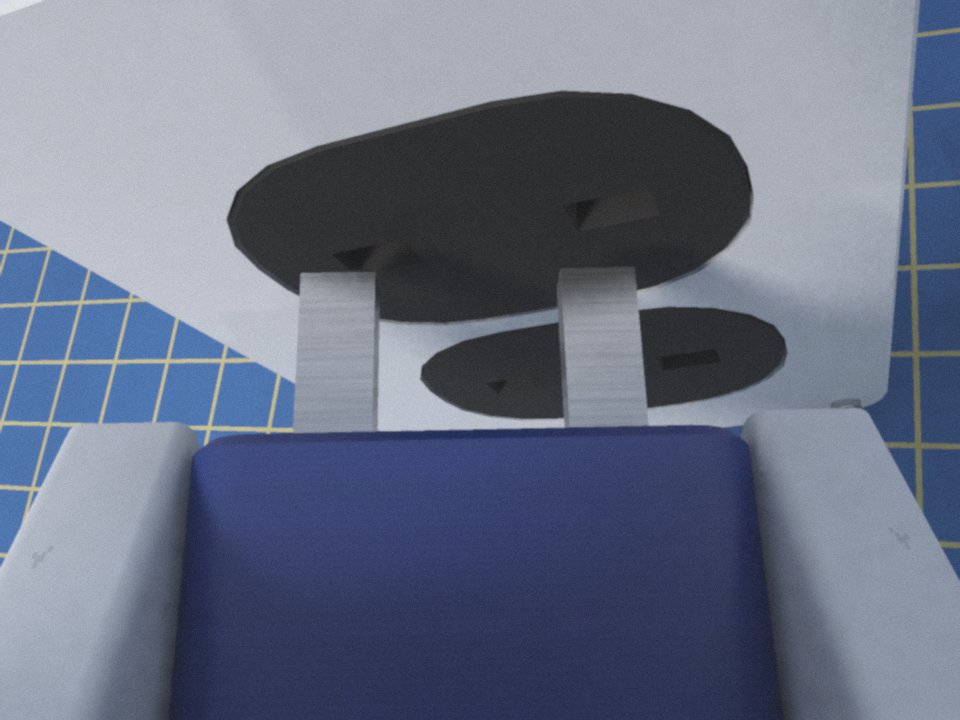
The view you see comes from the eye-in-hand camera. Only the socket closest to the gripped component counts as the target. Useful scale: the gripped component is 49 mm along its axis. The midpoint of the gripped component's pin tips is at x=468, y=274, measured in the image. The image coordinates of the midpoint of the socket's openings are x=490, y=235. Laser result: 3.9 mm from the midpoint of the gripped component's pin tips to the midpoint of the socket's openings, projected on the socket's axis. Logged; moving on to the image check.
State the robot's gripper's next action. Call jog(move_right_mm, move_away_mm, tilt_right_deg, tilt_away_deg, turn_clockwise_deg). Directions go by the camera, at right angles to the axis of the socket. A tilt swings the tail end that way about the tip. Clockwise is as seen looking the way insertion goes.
jog(2.0, 0.1, 0, 0, -21)
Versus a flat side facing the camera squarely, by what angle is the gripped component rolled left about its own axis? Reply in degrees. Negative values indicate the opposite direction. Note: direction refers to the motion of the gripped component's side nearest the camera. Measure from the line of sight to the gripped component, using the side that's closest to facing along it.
0
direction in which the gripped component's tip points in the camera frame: [-0.02, -0.94, 0.35]
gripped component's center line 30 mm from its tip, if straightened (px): x=475, y=632
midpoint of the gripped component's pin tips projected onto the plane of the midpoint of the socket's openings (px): x=467, y=235
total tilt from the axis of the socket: 0°
